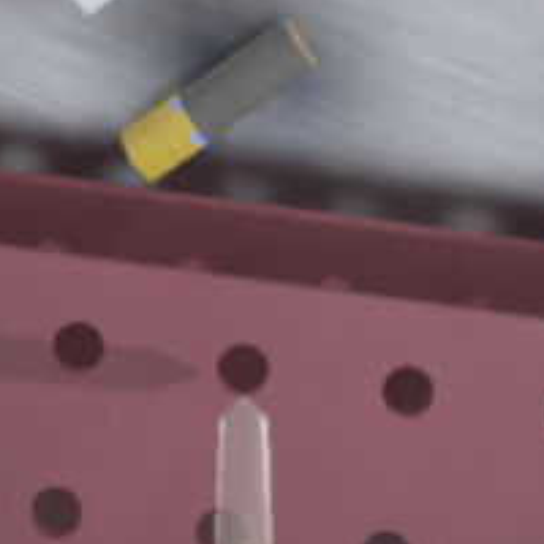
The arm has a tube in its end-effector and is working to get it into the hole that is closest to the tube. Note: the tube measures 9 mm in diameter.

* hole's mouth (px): (243, 369)
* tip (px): (243, 402)
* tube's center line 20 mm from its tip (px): (243, 466)
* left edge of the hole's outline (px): (216, 369)
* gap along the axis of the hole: 9.0 mm
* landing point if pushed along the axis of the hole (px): (243, 377)
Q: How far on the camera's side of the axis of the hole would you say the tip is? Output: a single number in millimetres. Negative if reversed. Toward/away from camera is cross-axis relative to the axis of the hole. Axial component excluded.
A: -1.7
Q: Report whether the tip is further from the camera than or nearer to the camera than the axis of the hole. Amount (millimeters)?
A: 1.7 mm further
